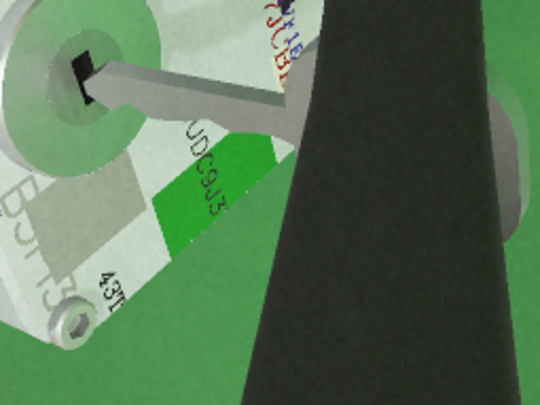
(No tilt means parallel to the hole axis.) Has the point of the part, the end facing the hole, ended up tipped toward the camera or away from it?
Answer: Toward the camera

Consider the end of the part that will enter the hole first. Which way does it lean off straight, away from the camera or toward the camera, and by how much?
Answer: Toward the camera, 11°

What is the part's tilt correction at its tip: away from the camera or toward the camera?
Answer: The tip needs 11° away from the camera.

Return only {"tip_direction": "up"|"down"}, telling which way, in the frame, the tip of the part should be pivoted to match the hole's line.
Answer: {"tip_direction": "up"}
